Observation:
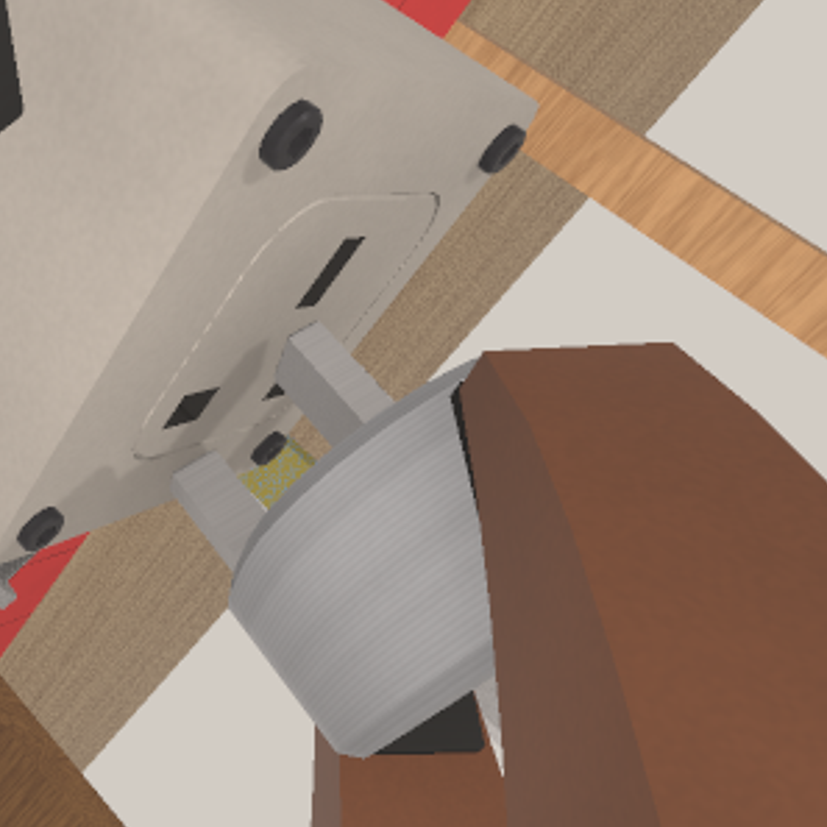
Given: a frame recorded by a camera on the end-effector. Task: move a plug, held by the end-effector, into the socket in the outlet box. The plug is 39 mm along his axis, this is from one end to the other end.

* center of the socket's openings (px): (289, 329)
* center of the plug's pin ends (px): (278, 384)
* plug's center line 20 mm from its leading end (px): (393, 516)
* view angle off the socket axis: 72.0°
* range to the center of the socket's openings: 12.3 cm
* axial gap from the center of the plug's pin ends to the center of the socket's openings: 2 mm
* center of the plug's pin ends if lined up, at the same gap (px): (303, 341)
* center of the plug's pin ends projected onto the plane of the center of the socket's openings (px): (265, 372)
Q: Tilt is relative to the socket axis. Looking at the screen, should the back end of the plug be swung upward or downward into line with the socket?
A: upward
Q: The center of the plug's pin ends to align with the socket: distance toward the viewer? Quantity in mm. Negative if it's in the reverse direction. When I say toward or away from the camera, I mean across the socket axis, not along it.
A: 4
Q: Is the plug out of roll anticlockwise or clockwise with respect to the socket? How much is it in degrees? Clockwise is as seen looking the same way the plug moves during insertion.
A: 35.5° anticlockwise
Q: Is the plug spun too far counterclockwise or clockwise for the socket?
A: Counterclockwise
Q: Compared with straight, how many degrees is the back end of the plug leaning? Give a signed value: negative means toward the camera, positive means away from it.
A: -2.6°
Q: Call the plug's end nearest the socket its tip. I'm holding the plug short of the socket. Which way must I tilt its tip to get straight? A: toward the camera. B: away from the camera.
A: A
